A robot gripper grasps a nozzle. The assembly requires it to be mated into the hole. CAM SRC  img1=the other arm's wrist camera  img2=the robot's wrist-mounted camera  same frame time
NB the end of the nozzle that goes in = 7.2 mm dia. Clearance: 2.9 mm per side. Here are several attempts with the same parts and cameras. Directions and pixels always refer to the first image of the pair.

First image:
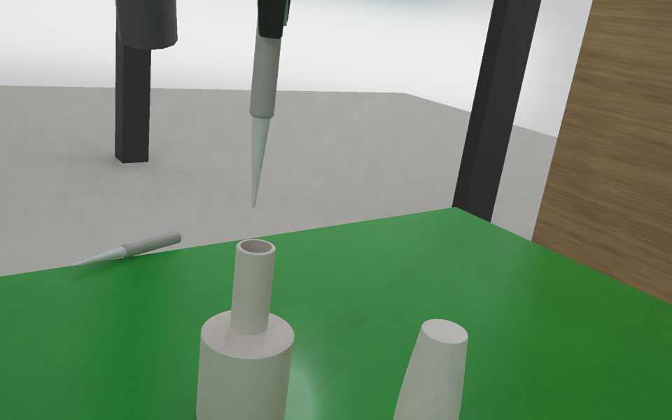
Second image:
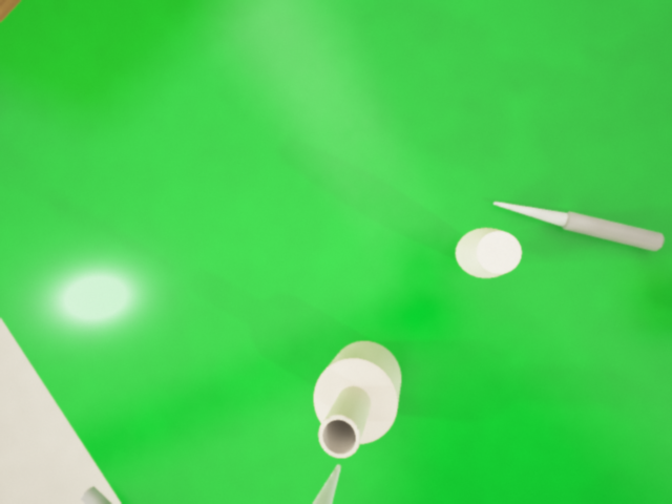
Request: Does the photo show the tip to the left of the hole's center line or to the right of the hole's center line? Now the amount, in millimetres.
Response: left, 2.7 mm
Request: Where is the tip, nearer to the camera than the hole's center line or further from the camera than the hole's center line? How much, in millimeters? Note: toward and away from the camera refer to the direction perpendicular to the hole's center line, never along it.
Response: nearer, 2.9 mm
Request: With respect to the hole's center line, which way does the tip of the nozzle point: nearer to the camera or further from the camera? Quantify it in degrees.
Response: nearer, 1°
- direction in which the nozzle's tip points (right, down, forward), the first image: [-0.13, 0.94, 0.31]

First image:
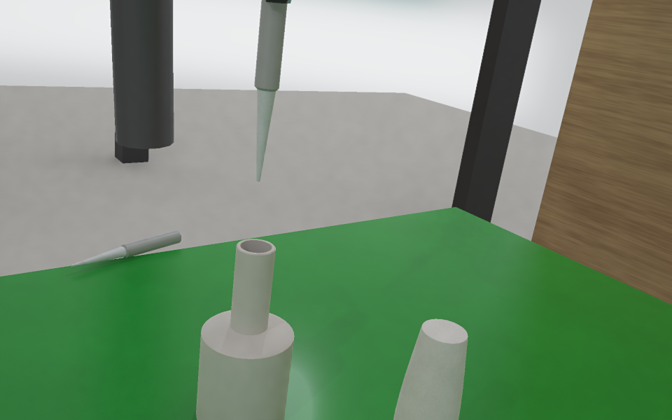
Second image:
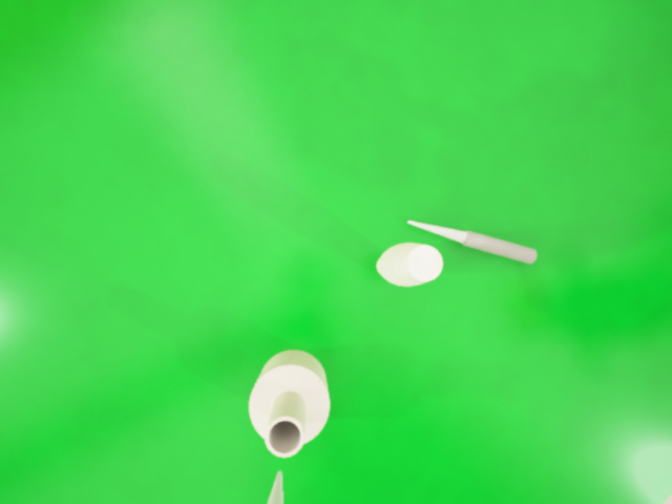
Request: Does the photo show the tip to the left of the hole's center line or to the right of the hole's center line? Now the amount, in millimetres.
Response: left, 1.5 mm
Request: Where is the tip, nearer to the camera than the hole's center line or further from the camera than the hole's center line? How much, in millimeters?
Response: further, 0.2 mm
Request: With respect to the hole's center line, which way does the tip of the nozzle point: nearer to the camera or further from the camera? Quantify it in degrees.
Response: 0°
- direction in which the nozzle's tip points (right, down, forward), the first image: [-0.13, 0.93, 0.33]

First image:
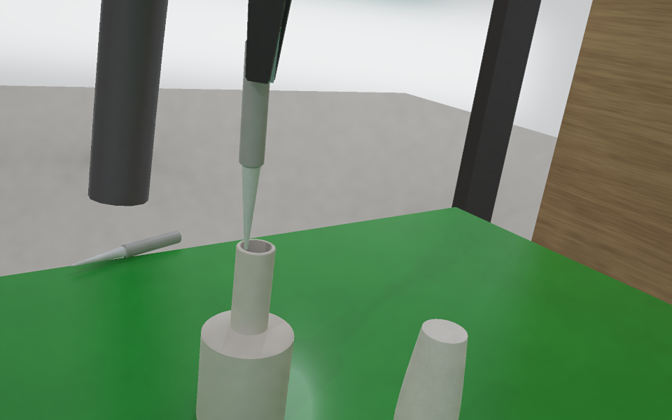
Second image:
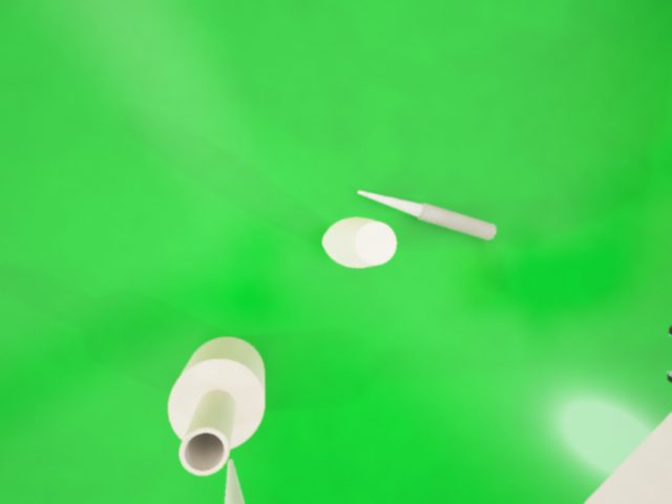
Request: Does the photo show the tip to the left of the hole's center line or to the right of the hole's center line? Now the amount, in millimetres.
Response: left, 3.9 mm
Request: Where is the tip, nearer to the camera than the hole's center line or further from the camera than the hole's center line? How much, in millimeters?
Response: nearer, 8.1 mm
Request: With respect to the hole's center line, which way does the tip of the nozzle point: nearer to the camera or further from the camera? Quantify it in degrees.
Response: further, 7°
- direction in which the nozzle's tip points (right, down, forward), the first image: [-0.12, 0.89, 0.44]

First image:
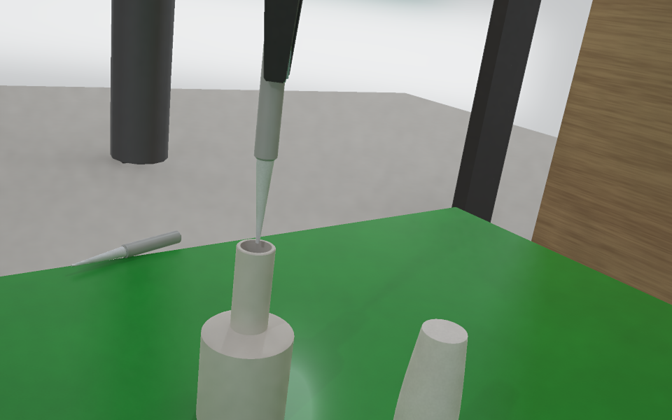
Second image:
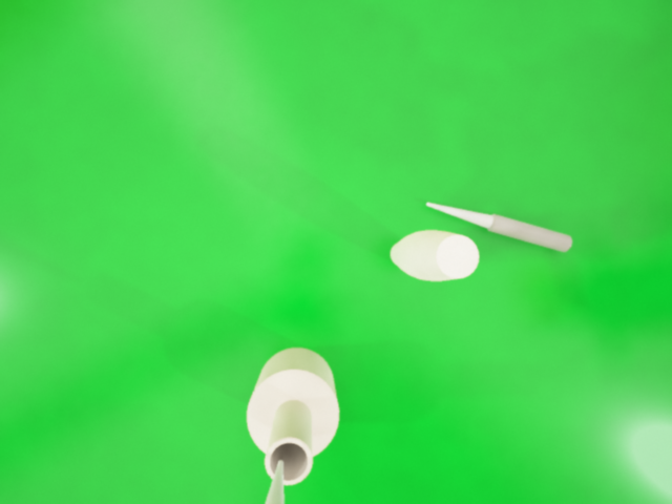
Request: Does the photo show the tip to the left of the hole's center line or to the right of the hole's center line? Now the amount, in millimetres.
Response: right, 0.5 mm
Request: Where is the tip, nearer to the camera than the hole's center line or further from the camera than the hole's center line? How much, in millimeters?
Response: further, 2.7 mm
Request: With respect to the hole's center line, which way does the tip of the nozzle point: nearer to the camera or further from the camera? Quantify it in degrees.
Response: 0°
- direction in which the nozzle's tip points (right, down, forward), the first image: [-0.13, 0.94, 0.33]

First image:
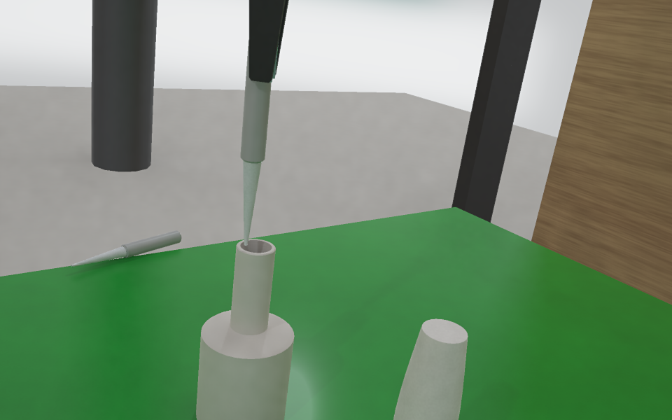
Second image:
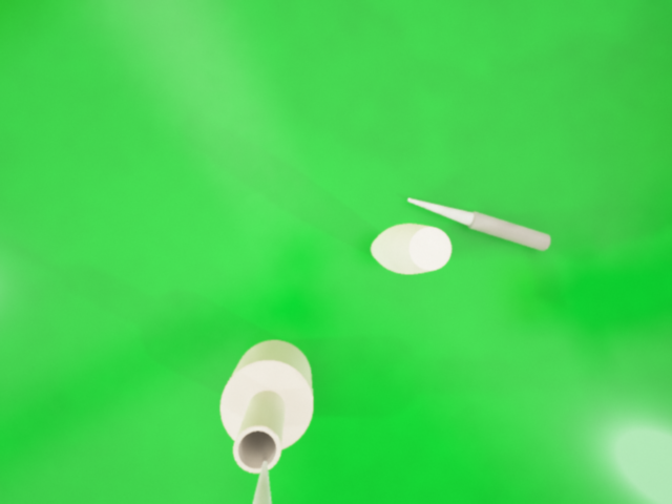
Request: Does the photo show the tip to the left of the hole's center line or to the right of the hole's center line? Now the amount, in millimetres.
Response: left, 4.2 mm
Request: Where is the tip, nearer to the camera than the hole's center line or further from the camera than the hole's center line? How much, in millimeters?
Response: nearer, 2.2 mm
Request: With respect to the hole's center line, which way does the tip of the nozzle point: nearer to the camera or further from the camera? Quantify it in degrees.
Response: further, 3°
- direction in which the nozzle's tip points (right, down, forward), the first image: [-0.13, 0.92, 0.38]
